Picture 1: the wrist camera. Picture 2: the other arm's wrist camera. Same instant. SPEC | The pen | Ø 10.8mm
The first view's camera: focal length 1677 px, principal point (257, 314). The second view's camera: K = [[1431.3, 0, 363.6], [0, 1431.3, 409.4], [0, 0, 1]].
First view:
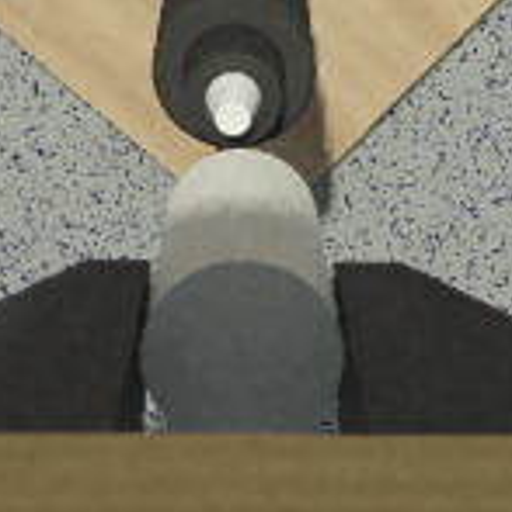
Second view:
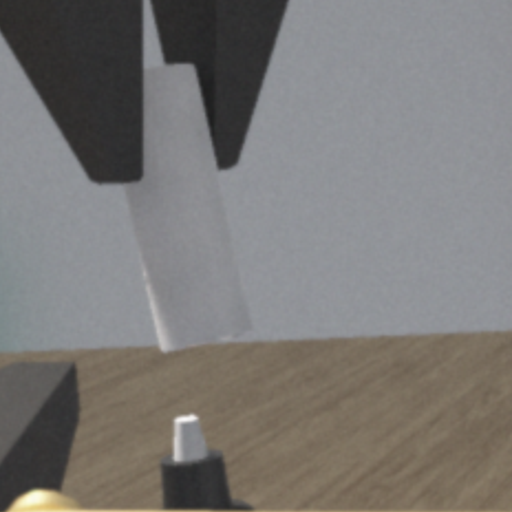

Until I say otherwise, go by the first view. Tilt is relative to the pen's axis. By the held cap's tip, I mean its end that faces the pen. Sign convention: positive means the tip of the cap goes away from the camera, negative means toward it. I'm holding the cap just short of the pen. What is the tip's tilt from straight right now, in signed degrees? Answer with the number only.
9
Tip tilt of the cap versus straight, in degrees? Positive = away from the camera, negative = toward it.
+9°
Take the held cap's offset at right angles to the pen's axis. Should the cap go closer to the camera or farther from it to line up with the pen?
Closer
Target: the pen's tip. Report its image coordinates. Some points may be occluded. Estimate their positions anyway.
(232, 118)
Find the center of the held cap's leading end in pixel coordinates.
(241, 223)
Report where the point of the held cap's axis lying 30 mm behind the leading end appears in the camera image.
(241, 317)
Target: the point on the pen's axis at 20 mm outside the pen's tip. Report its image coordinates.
(231, 193)
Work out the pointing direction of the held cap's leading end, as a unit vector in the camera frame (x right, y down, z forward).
[-0.01, -0.29, 0.96]
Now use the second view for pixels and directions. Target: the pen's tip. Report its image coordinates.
(186, 418)
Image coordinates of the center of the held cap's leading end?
(207, 341)
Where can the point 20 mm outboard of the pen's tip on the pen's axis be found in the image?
(169, 289)
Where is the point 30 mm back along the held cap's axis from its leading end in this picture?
(162, 142)
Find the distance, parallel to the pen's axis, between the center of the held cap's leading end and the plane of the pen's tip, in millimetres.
12.0 mm
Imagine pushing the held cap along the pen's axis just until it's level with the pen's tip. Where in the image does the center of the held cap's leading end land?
(217, 420)
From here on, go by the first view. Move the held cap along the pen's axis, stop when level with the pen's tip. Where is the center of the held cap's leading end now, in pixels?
(241, 177)
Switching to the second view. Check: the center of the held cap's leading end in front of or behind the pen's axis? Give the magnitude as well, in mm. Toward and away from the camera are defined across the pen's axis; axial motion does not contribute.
In front, 4.0 mm
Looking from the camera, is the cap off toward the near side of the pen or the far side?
Near side
